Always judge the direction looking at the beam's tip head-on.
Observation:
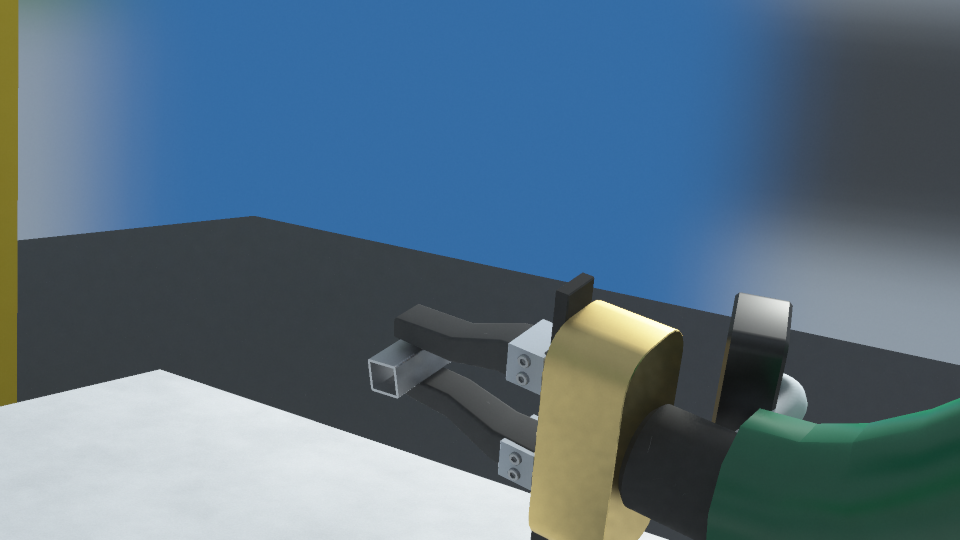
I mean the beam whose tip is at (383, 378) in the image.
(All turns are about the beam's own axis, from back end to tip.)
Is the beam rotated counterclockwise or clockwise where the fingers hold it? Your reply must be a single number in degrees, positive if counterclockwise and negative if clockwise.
9

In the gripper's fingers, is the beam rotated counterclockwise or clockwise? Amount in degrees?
counterclockwise, 9°
